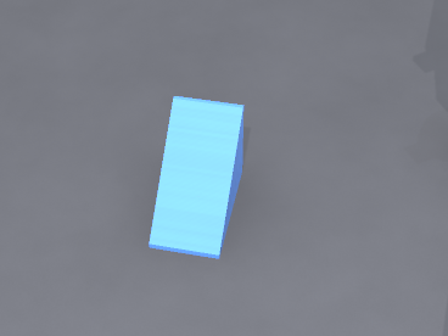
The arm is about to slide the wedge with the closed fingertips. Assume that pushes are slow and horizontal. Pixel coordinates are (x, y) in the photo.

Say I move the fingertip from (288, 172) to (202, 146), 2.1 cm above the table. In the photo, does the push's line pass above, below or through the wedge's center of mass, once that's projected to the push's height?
Above it

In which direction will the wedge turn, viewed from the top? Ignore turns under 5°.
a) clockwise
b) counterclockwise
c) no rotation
b
